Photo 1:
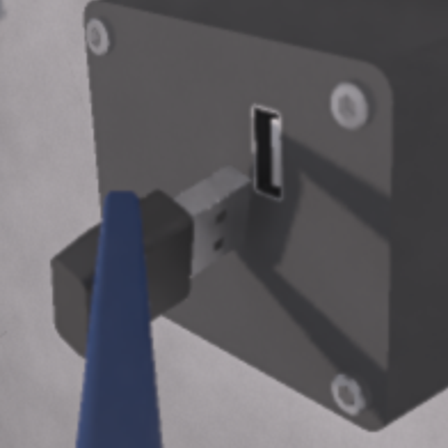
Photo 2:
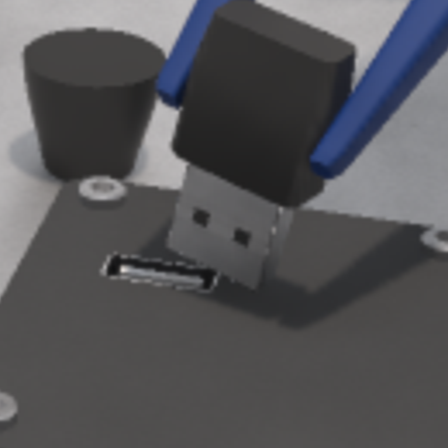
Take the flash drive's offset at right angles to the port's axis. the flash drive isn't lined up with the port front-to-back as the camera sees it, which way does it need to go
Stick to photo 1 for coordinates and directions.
forward, toward the camera
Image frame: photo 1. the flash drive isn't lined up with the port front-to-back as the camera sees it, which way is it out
back, away from the camera
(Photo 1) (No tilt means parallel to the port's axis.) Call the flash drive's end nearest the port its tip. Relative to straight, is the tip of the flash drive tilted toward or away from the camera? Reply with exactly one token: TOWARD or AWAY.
TOWARD
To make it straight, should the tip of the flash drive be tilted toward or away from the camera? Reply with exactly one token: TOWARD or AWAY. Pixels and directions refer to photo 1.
AWAY
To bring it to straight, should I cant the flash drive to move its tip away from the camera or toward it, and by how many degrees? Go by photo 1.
Tip away from the camera, 4°
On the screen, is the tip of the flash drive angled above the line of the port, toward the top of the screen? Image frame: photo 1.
Yes
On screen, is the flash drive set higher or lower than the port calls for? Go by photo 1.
lower
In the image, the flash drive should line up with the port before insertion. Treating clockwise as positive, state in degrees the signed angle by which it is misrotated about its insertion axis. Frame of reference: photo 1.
+19°
